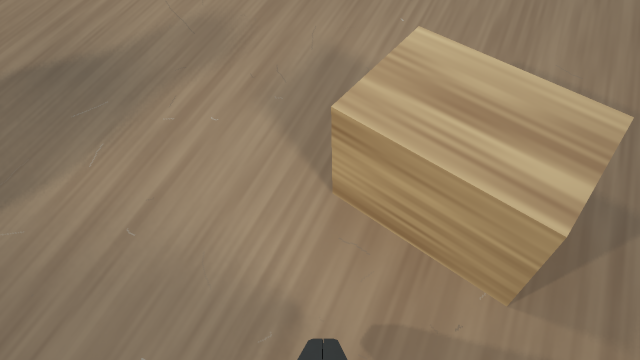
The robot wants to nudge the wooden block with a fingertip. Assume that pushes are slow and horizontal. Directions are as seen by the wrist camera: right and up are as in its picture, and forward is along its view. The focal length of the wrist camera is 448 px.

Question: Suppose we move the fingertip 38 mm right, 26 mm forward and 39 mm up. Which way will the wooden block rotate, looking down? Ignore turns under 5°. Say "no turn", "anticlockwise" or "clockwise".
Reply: no turn

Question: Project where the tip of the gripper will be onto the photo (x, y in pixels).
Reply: (440, 193)

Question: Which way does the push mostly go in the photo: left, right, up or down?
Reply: up

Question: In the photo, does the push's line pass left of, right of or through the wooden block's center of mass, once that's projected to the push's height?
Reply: Through it
